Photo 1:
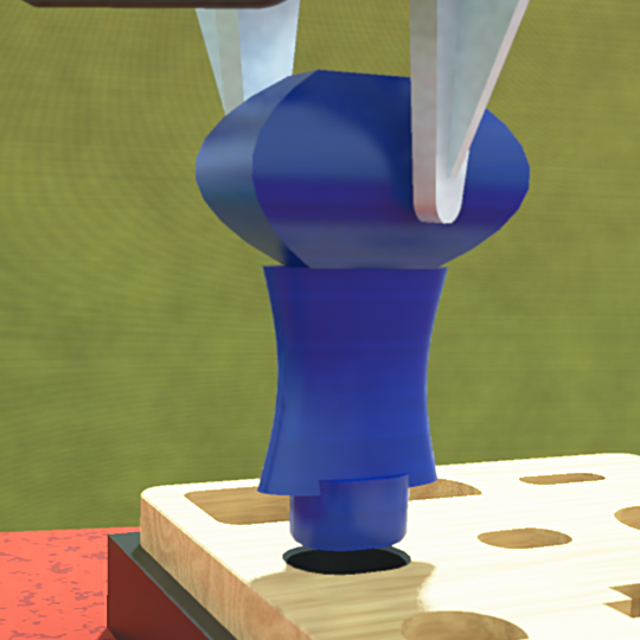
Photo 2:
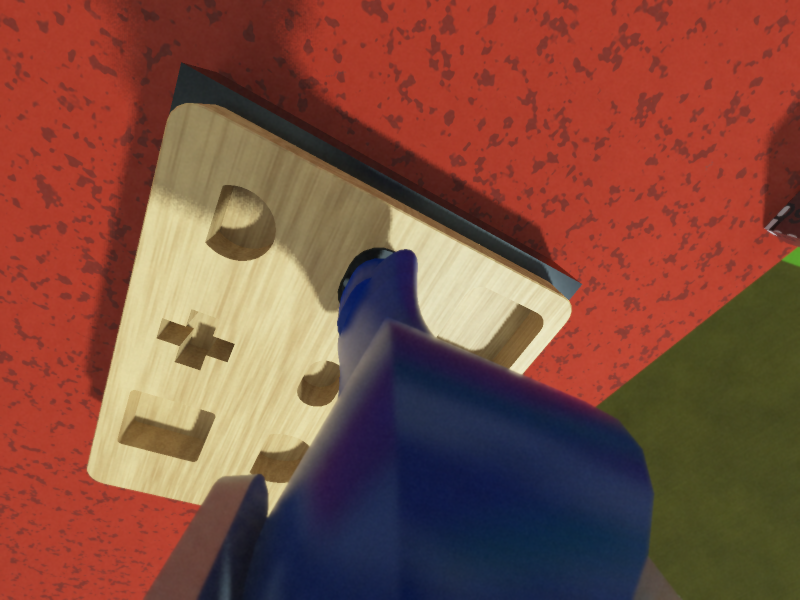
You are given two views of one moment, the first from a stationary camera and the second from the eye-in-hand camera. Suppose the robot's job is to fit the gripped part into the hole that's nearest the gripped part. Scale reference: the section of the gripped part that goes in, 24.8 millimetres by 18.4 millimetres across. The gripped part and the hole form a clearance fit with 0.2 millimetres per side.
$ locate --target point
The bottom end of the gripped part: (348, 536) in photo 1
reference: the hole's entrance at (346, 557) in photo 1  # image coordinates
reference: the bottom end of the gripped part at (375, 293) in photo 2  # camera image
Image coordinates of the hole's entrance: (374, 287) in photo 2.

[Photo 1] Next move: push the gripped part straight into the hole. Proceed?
Yes. It's lined up and straight, so push it straight in.

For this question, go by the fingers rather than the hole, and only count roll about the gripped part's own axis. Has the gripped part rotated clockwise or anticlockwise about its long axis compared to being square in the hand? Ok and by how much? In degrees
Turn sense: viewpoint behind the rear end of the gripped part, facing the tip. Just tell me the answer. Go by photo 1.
clockwise, 30 deg
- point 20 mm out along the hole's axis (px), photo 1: (351, 461)
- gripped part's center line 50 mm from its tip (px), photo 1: (357, 291)
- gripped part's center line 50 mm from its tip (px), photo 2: (380, 415)
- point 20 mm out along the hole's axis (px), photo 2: (375, 319)
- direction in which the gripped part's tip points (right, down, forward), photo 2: [-0.08, -0.46, 0.88]
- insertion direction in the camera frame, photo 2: [-0.07, -0.46, 0.88]
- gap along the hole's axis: 4.3 mm
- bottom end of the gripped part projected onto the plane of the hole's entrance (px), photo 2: (374, 287)
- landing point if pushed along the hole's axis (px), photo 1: (347, 557)

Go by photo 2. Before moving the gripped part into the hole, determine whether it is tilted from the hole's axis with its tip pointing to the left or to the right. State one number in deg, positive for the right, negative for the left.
0
